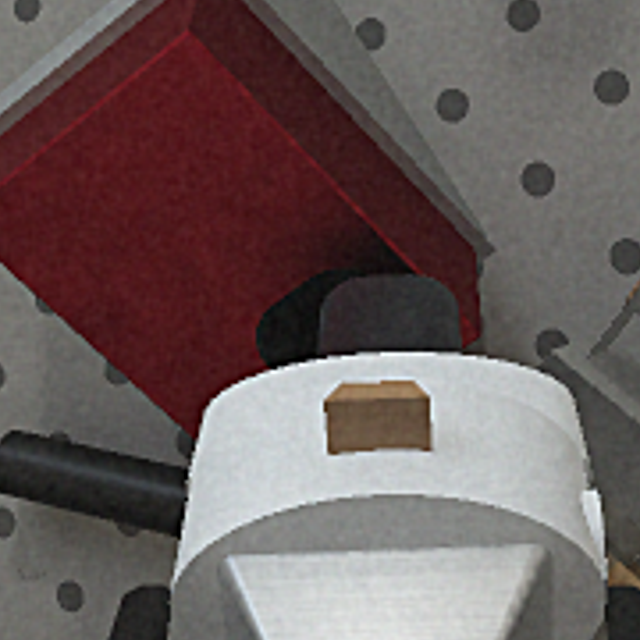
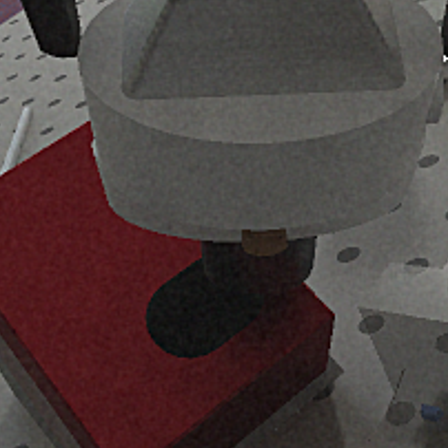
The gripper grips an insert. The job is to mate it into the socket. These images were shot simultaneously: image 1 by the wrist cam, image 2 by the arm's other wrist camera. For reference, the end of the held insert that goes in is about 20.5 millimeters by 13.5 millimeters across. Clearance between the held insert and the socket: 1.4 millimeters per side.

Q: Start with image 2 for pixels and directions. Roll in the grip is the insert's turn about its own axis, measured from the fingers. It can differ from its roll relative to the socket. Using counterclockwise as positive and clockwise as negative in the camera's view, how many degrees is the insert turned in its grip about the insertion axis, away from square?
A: +3°
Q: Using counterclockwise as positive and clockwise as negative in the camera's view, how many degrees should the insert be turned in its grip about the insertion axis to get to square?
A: -3°
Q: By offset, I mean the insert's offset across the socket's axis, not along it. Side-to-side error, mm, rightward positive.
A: 9.8 mm
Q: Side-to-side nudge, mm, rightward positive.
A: -9.8 mm
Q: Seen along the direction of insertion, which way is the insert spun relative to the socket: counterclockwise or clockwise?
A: It's spun clockwise.
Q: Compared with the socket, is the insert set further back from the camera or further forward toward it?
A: Further back
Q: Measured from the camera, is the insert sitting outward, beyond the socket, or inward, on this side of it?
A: Outward
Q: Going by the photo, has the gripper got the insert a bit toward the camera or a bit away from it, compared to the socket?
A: A bit away from the camera, 5.6 mm.
